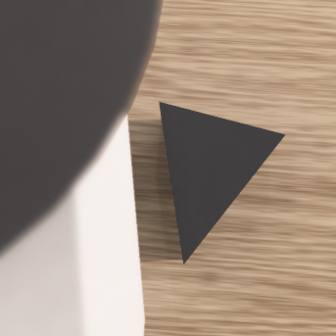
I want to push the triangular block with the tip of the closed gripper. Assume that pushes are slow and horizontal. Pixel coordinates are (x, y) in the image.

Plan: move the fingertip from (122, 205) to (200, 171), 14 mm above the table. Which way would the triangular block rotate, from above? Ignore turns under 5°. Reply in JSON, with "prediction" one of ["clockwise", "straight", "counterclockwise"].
{"prediction": "straight"}
